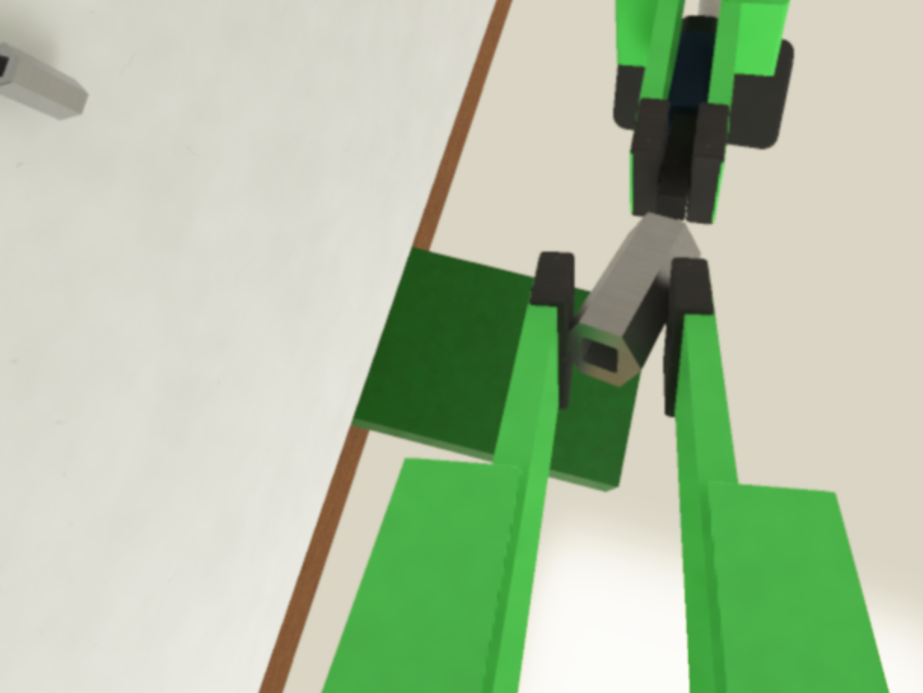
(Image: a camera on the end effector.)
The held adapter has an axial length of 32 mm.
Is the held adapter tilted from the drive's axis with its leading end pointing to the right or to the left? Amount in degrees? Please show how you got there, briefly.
Leading end at (664,242)
30 mm back along its center line: (605,345)
If it were straight, that would be at (646,354)
The difference has a component of 41.8 px to the left
At about 5.81 px/mm, that's 41.8 / 5.81 = 7.2 mm
Its rear end leans asin(7.2 / 30) = 14° that way, so its leading end points to the right
Answer: right, 14 degrees
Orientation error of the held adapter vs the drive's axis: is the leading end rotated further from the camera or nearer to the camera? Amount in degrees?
nearer, 1 degree
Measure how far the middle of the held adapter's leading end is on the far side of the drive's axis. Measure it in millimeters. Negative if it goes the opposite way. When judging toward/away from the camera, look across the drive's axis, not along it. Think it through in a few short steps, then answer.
Leading end at (664,242), drive at (670,207)
Gap along the axis ≈ 11.3 mm
Pushed straight on, it lands at (670,207)
Its miss has a component of 0.0 px further from the camera
Scale that way ≈ 3.67 px/mm
Offset = 0.0 / 3.67 = 0.0 mm
Answer: 0.0
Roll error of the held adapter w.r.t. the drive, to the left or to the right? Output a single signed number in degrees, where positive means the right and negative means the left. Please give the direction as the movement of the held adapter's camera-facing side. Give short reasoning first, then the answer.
Across its leading end, its midline runs from (631,232) to (699,252)
Matched to the drive, that would run from (631,232) to (699,252)
So it's rolled about 0°
Answer: 0
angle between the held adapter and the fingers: 23 degrees
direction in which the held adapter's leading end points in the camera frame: [0.46, -0.60, 0.66]
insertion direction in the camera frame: [0.23, -0.64, 0.73]
